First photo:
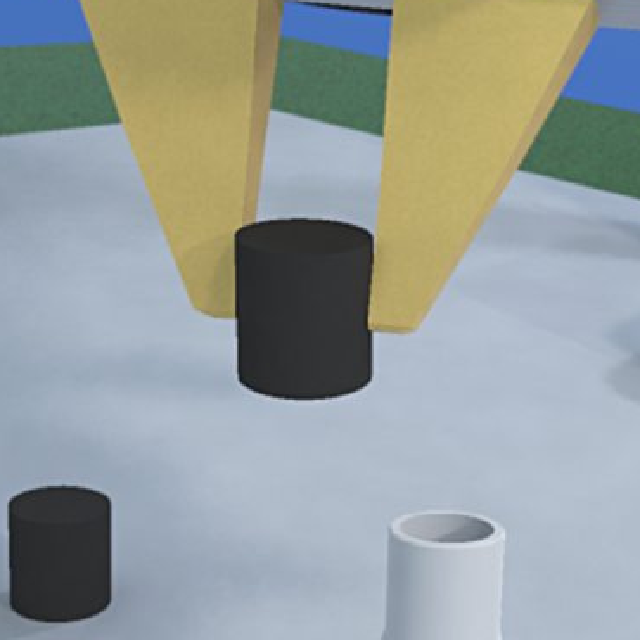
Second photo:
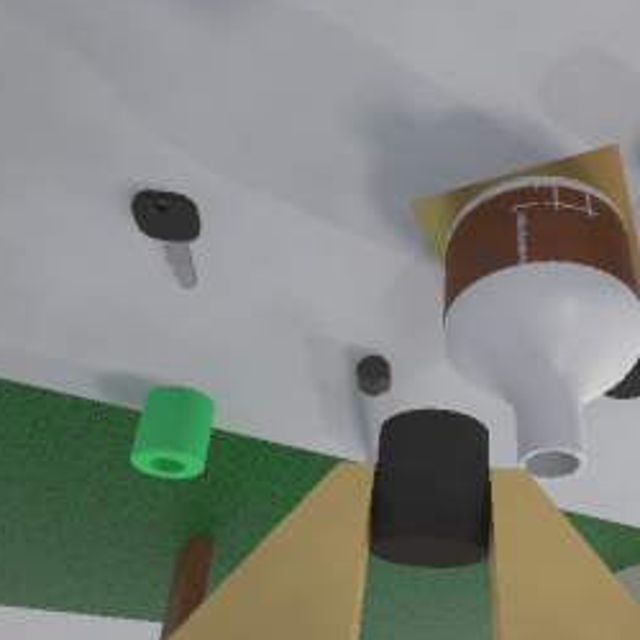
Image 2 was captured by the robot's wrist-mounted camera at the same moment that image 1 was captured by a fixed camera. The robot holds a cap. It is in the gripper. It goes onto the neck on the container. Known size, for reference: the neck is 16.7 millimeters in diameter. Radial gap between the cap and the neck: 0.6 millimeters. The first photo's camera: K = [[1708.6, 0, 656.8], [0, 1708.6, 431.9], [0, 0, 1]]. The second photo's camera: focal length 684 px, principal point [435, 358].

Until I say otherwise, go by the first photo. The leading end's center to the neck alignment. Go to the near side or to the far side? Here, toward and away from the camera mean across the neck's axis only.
near side
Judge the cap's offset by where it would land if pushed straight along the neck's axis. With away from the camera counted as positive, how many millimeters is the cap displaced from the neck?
38 mm
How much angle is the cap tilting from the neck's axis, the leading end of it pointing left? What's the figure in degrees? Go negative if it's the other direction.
-1
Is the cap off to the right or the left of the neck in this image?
The left
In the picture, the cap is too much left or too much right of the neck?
Too much left
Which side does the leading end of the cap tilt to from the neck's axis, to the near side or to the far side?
far side
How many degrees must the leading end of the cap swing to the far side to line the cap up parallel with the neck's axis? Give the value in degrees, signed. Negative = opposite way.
-7
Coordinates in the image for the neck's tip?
[447, 527]
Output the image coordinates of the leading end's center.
[305, 377]
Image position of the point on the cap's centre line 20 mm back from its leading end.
[304, 257]
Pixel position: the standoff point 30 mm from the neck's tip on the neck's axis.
[456, 322]
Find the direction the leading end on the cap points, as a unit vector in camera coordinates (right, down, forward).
[-0.07, 0.93, 0.37]
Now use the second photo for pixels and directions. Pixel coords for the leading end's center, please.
[434, 432]
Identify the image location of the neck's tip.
[551, 465]
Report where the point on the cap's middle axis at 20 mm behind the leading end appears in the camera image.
[429, 533]
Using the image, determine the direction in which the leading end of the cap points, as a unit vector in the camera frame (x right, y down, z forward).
[0.04, -0.86, 0.51]
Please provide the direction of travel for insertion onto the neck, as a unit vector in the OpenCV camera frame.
[0.04, -0.79, 0.61]
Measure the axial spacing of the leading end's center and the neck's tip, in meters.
0.012 m
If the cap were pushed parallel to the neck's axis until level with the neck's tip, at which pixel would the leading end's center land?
[436, 381]
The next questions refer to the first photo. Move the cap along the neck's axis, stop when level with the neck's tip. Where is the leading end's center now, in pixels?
[303, 450]
